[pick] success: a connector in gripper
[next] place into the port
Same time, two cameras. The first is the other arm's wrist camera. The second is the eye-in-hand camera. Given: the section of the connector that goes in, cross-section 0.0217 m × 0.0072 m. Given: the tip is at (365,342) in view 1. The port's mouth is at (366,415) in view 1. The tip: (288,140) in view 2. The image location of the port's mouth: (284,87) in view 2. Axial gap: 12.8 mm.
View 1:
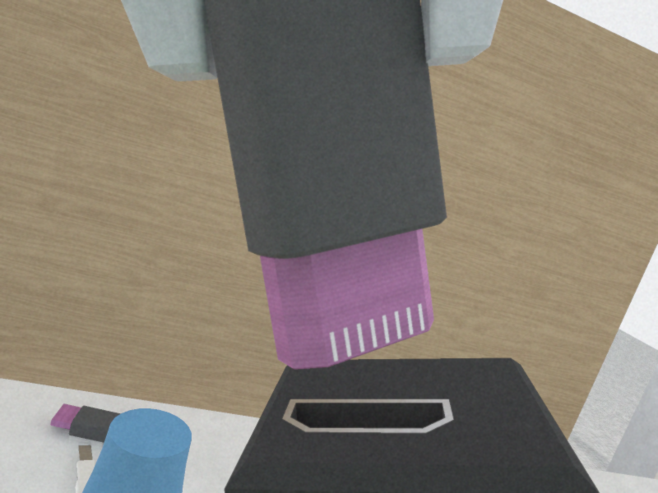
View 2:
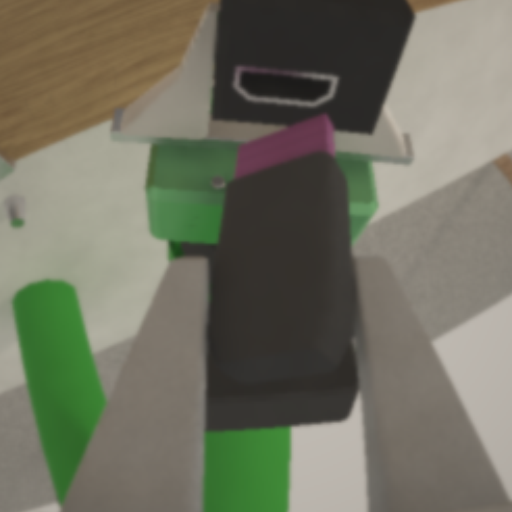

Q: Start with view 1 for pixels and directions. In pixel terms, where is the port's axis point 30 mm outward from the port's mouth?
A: (356,206)
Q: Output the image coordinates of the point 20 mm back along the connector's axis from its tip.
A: (342,188)
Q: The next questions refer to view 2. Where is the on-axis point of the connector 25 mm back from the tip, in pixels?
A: (284,225)
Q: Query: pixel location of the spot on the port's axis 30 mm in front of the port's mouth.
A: (294,179)
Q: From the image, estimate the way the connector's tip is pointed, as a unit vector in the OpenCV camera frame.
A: [0.10, -0.76, 0.64]
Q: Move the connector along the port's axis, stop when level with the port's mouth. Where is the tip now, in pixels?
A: (284,104)
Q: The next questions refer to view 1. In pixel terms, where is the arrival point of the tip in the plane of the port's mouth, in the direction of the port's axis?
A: (370,434)
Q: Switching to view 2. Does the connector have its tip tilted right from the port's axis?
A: Yes
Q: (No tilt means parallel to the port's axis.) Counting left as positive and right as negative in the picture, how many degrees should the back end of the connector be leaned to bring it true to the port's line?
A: -5°
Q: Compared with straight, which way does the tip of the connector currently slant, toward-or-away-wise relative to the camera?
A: Away from the camera
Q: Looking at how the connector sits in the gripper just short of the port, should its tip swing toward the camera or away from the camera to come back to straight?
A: Its tip should swing 2° toward the camera.
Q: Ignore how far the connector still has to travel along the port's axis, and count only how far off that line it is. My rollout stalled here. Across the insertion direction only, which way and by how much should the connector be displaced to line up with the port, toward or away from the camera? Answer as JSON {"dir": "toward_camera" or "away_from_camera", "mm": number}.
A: {"dir": "toward_camera", "mm": 5.3}
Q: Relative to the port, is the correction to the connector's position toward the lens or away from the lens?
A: Toward the lens
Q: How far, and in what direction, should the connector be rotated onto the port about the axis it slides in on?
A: 36 degrees clockwise
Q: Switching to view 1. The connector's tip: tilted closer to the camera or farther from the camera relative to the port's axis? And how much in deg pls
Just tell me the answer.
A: 1 degree closer
